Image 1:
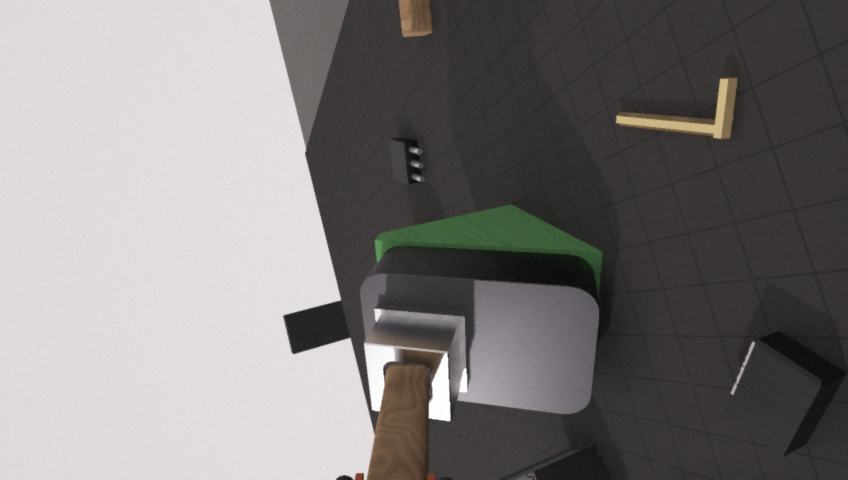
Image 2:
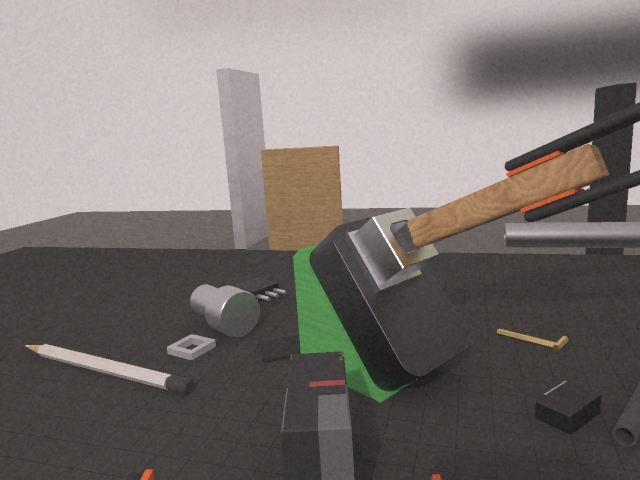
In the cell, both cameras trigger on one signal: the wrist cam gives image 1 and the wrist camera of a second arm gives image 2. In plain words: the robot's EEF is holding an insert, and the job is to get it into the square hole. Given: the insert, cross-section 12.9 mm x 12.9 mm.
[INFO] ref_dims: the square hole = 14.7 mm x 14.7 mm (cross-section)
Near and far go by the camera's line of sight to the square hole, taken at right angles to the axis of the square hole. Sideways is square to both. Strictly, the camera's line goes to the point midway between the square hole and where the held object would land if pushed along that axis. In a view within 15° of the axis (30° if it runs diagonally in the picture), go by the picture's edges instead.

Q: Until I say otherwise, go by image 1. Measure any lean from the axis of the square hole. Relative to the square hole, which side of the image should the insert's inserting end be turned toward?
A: Right
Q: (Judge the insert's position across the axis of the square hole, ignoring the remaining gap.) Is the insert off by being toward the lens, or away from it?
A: Toward the lens, 3.1 mm.
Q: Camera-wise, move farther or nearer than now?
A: Farther
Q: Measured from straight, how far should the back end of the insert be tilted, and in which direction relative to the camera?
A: 14°, away from the camera
